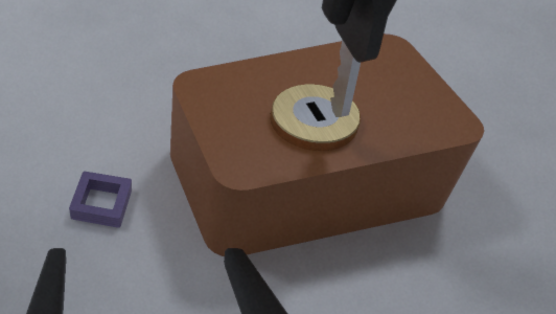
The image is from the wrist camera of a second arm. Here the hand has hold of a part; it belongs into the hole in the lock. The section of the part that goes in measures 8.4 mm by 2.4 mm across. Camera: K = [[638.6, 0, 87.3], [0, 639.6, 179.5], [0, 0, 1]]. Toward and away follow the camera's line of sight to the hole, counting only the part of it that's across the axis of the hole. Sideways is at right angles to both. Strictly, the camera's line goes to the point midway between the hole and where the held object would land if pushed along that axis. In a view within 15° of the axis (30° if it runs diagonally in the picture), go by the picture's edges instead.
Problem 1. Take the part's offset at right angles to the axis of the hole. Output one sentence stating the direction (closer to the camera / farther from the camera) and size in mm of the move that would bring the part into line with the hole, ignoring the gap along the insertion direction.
Move it 8.7 mm farther from the camera.
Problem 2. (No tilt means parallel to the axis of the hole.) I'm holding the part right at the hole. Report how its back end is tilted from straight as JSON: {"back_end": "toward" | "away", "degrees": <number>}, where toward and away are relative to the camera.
{"back_end": "toward", "degrees": 5.5}
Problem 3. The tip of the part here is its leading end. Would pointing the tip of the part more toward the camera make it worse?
No
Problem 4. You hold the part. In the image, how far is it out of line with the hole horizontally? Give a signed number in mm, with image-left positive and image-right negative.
-6.5 mm
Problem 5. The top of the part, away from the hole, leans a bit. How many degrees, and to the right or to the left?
3.8° to the left
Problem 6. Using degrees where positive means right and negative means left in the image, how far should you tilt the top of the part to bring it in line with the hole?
3.8°
